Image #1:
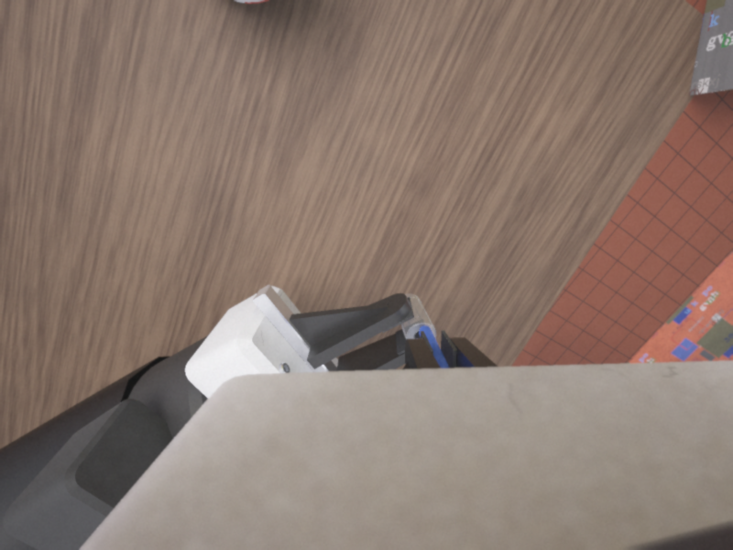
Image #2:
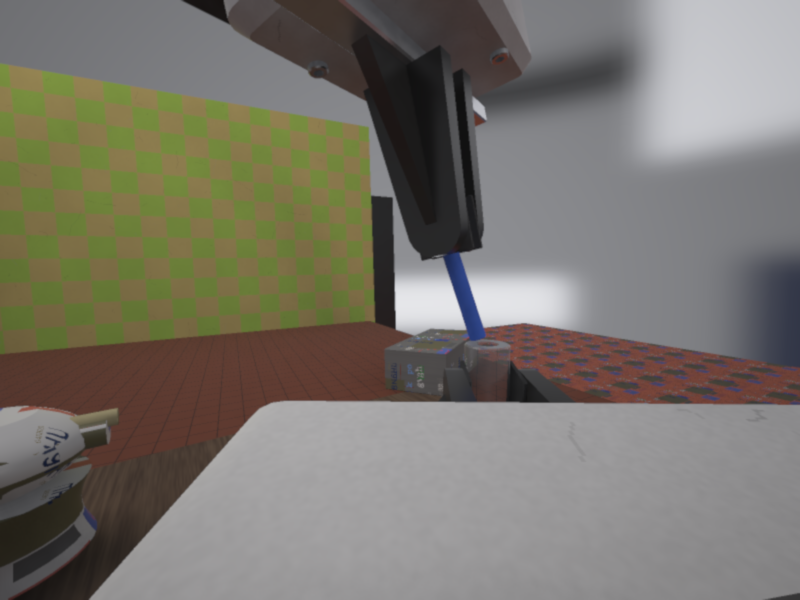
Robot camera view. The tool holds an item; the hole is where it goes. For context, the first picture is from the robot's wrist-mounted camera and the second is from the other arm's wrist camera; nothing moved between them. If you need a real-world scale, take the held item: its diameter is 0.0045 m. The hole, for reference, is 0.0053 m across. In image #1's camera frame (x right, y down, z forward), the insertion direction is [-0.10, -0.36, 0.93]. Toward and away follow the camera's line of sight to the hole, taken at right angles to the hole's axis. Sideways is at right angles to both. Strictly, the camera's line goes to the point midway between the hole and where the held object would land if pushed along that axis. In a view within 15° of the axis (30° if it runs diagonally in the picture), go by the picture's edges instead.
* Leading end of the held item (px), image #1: (425, 331)
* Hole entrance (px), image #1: (421, 336)
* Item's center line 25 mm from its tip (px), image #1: (434, 354)
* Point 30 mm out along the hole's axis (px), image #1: (445, 393)
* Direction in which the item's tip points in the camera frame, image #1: [0.04, -0.08, 1.00]
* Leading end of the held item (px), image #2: (478, 338)
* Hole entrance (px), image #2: (487, 343)
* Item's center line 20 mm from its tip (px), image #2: (455, 268)
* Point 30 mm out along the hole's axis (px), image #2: (489, 228)
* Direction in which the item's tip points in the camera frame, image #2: [0.32, 0.95, 0.05]
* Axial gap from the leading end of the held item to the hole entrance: 1.0 mm
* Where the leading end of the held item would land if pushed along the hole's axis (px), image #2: (478, 342)
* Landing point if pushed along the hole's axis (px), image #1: (424, 330)

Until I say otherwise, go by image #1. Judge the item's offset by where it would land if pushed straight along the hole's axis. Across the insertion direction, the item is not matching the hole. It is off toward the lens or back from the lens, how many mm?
Toward the lens, 2.3 mm.

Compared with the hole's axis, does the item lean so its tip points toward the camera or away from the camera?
Away

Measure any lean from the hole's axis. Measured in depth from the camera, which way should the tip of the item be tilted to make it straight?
Toward the camera
